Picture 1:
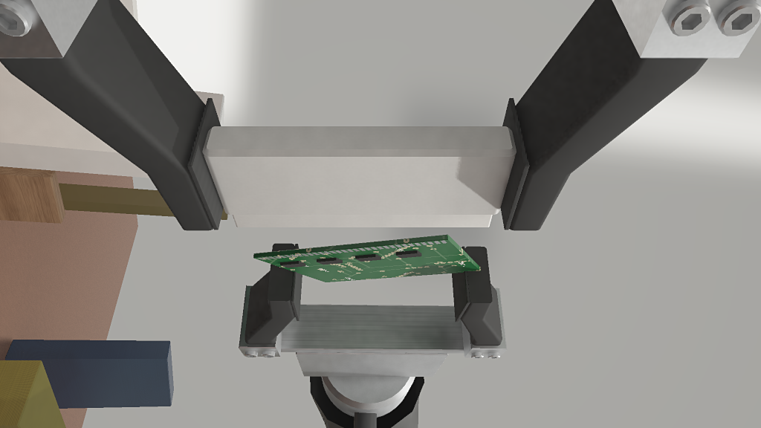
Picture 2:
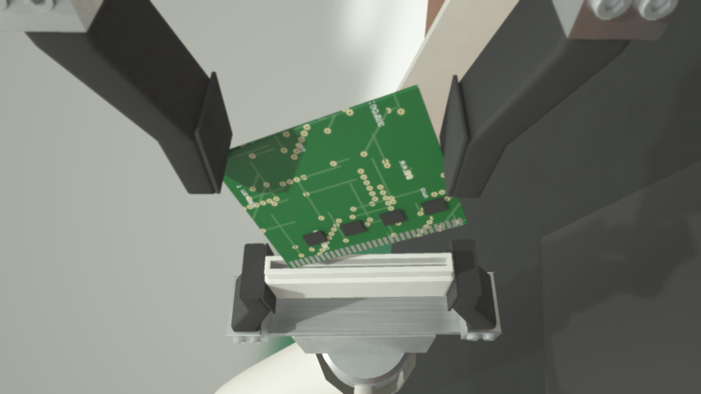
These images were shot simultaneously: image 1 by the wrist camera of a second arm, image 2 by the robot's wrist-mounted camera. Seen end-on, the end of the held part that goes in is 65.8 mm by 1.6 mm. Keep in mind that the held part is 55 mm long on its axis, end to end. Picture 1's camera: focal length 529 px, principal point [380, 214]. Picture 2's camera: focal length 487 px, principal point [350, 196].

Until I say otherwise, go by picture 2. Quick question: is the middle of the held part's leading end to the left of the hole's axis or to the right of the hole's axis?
Right
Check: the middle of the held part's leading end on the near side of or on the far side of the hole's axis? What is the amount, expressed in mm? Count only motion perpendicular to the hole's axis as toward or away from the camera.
Far side, 1 mm
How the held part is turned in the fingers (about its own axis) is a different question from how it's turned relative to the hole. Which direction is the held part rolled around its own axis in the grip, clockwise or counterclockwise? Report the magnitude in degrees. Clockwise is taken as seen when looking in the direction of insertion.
Clockwise, 1°
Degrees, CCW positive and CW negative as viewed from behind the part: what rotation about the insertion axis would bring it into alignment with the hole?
-3°
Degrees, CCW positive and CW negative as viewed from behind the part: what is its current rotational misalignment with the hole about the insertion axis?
3°
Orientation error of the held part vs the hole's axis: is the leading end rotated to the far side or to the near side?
Near side
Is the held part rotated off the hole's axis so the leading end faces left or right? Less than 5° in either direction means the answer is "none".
Right
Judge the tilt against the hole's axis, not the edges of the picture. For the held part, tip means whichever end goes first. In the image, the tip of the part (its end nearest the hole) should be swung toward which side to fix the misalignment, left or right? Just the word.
left
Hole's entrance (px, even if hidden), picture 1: [363, 218]
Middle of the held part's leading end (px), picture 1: [344, 246]
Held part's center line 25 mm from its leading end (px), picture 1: [372, 261]
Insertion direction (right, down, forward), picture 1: [0.00, -0.61, -0.79]
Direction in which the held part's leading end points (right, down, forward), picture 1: [-0.34, -0.26, -0.90]
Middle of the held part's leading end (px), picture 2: [374, 246]
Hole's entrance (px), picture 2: [358, 263]
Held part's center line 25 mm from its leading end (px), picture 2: [347, 197]
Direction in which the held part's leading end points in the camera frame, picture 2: [0.38, 0.69, 0.62]
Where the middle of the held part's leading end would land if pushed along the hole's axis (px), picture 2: [374, 261]
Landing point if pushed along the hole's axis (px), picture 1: [341, 216]
